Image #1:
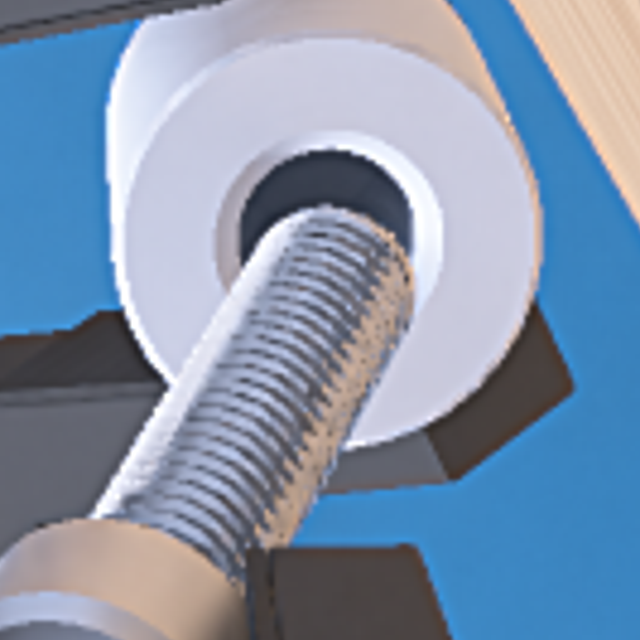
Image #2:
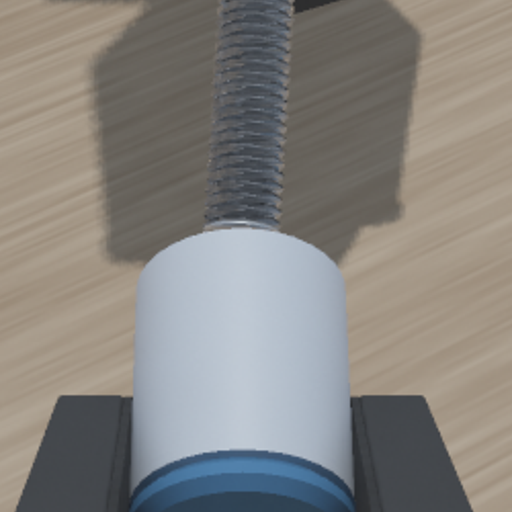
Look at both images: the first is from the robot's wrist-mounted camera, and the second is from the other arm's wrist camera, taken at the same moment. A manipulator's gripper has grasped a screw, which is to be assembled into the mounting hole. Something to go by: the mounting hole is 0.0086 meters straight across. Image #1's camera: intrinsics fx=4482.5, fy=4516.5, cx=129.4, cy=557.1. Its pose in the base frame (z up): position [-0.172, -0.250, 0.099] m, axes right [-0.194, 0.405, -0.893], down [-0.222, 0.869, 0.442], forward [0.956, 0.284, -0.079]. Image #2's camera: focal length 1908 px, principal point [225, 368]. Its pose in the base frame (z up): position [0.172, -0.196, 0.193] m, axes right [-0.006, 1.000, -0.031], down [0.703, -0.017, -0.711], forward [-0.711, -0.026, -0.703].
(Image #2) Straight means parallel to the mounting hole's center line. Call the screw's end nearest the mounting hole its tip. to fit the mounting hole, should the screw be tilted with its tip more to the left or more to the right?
right
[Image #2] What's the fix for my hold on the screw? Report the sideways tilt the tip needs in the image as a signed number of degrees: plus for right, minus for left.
4°
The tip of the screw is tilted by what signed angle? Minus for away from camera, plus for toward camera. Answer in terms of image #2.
-22°
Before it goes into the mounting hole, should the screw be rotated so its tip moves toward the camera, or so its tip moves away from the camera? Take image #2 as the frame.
It should be rotated so its tip moves toward the camera.
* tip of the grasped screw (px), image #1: [337, 280]
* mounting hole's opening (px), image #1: [328, 243]
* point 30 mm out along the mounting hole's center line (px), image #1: [372, 417]
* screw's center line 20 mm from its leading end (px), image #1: [216, 489]
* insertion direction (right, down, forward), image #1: [-0.02, -0.30, 0.95]
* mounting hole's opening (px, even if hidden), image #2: [240, 291]
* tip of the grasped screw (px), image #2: [241, 236]
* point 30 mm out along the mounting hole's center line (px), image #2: [239, 65]
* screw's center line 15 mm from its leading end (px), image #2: [250, 94]
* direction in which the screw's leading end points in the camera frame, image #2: [-0.06, 0.98, -0.21]
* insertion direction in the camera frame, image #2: [0.00, 0.83, -0.56]
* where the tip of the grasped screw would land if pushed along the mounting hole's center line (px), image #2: [241, 290]
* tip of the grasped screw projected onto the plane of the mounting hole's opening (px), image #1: [328, 245]
